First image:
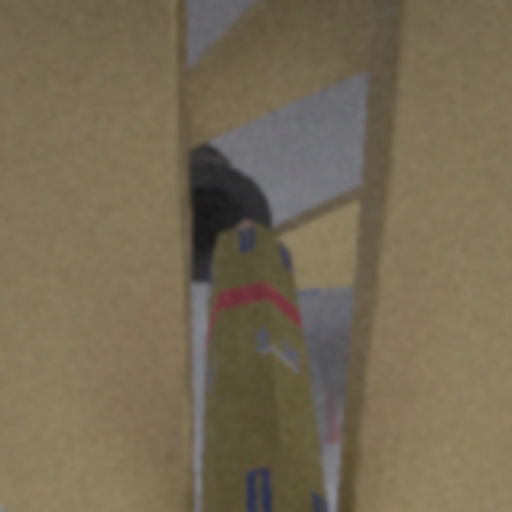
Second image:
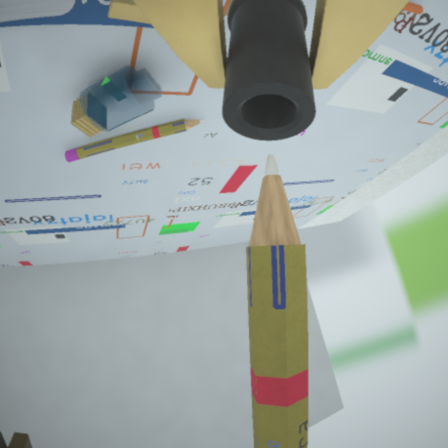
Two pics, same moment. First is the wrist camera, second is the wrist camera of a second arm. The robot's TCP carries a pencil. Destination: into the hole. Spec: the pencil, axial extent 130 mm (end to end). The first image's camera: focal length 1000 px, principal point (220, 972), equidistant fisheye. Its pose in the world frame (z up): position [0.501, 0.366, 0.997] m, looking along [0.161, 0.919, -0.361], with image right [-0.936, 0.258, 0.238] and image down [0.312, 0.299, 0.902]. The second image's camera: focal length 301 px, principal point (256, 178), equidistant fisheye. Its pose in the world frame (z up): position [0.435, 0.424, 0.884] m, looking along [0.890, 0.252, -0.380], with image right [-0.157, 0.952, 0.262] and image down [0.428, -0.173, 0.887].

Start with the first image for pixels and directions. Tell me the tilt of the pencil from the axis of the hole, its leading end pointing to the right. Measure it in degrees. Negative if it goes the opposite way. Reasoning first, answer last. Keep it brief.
Leading end at (247, 223)
50 mm back along its center line: (255, 358)
If it were straight, that would be at (335, 301)
The difference has a component of 75.9 px to the left
At about 9.44 px/mm, that's 75.9 / 9.44 = 8.0 mm
Its tail end leans asin(8.0 / 50) = 9° that way, so its leading end points to the right
=> 9
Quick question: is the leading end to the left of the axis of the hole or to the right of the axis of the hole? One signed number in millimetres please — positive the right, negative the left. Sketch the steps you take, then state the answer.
Leading end at (247, 223), hole at (205, 224)
Gap along the axis ≈ 12.8 mm
Pushed straight in, it lands at (232, 211)
Its miss has a component of 26.8 px to the right
Scale that way ≈ 6.38 px/mm
Offset = 26.8 / 6.38 = 4.2 mm
=> 4.2
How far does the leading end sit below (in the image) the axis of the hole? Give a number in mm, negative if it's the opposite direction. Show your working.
Leading end at (247, 223), hole at (205, 224)
Gap along the axis ≈ 12.8 mm
Pushed straight in, it lands at (232, 211)
Its miss has a component of 12.0 px toward the top of the picture
Scale that way ≈ 5.79 px/mm
Offset = 12.0 / 5.79 = 2.1 mm
=> -2.1
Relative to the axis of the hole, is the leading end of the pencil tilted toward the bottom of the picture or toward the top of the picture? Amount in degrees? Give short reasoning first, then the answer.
Leading end at (247, 223)
50 mm back along its center line: (255, 358)
If it were straight, that would be at (335, 301)
The difference has a component of 59.3 px toward the bottom of the picture
At about 8.7 px/mm, that's 59.3 / 8.7 = 6.8 mm
Its tail end leans asin(6.8 / 50) = 8° that way, so its leading end points toward the top of the picture
=> 8° up
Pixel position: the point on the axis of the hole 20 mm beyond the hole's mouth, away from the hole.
(226, 245)
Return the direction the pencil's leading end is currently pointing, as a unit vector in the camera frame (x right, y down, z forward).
[0.01, -0.87, 0.50]
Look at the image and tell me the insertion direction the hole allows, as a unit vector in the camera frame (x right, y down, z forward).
[-0.16, -0.78, 0.60]
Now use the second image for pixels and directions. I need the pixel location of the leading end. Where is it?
(270, 155)
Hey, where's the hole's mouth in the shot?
(268, 116)
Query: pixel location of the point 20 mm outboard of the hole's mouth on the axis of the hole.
(269, 200)
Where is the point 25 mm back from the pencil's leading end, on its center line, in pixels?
(276, 291)
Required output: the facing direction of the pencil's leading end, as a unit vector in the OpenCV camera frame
[-0.03, -0.97, 0.24]
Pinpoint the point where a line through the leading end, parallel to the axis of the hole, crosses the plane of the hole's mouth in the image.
(270, 102)
